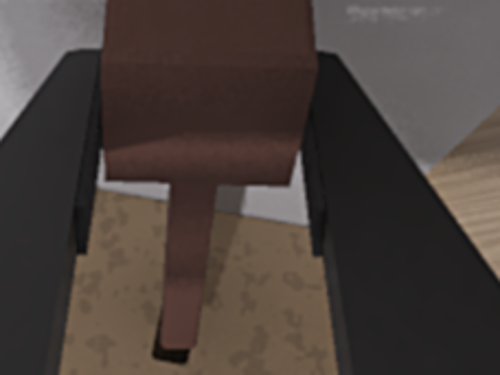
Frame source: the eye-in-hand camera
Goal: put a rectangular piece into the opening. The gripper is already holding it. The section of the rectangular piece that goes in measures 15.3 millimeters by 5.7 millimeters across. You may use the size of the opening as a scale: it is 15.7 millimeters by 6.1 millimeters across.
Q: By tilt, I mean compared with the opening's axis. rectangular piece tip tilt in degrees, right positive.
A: -2
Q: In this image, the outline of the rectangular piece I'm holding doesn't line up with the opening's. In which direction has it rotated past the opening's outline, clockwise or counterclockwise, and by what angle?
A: Counterclockwise, 10°.
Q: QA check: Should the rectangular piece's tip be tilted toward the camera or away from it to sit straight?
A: The tip should be tilted 2° toward the camera.
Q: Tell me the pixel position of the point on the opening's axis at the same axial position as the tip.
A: (178, 307)
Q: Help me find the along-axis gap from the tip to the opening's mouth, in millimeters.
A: 2.6 mm
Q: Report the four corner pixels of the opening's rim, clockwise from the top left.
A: (170, 264), (205, 271), (187, 366), (150, 359)
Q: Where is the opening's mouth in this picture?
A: (178, 313)
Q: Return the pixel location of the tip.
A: (180, 300)
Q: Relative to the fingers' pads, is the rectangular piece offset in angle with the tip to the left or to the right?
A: Left
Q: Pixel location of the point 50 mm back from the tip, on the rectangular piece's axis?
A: (194, 147)
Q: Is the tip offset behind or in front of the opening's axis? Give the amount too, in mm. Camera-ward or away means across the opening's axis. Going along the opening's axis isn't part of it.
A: Behind, 1.1 mm
